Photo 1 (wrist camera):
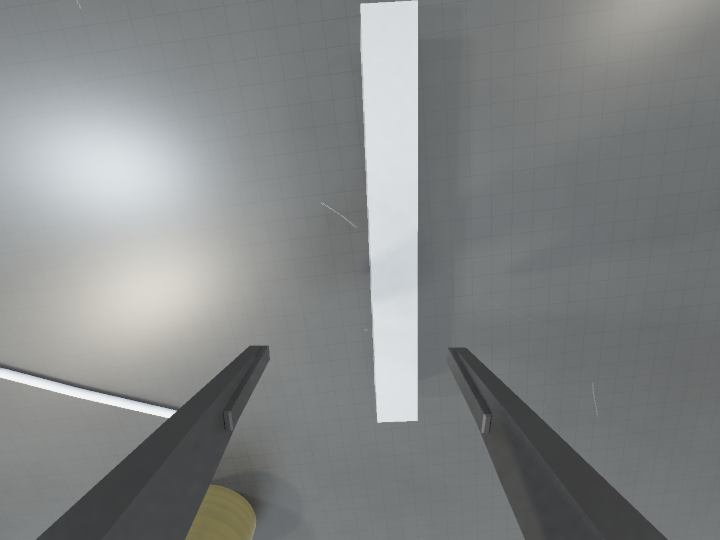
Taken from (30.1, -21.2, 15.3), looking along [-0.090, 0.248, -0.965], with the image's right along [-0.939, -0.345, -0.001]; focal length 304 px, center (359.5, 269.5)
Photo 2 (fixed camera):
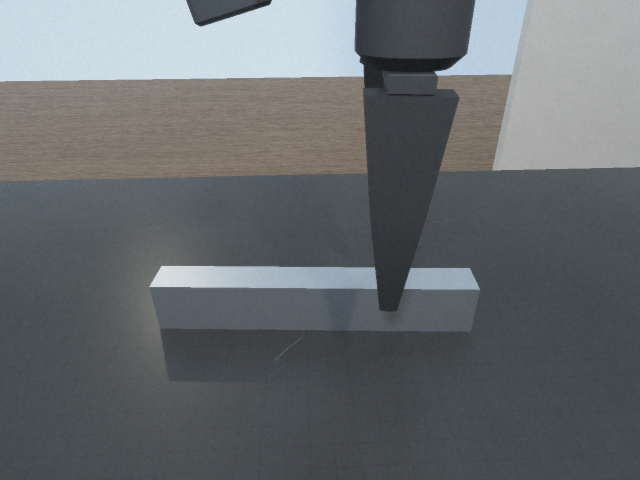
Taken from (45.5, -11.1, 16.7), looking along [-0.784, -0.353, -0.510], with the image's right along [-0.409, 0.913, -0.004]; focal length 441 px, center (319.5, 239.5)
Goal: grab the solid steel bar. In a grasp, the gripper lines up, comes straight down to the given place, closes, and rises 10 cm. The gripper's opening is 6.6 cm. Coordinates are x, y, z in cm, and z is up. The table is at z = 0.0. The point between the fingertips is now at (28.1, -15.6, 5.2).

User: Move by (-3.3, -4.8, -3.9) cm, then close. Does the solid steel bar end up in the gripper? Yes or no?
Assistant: No

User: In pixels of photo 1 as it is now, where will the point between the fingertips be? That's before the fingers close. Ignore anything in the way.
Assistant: (458, 245)

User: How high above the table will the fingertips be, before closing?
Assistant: 1.2 cm

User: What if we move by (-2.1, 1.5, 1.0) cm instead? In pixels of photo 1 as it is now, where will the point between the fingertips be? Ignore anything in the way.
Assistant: (398, 422)
